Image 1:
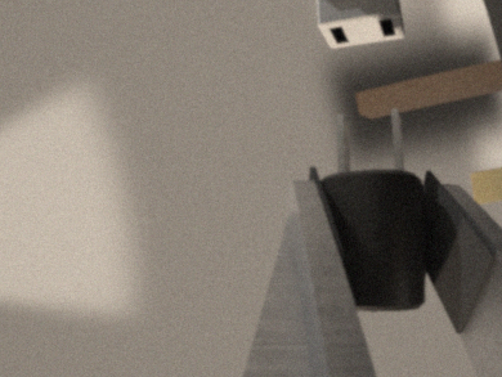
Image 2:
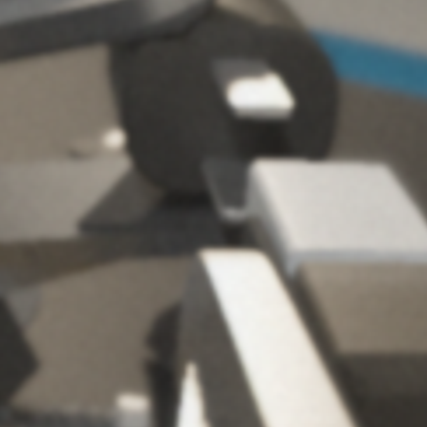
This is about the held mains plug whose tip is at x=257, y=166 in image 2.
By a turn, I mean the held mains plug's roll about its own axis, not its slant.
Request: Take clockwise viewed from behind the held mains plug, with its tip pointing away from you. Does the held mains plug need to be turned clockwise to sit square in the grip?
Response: yes
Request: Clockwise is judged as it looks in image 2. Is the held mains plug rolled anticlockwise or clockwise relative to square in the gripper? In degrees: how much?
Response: 27° clockwise
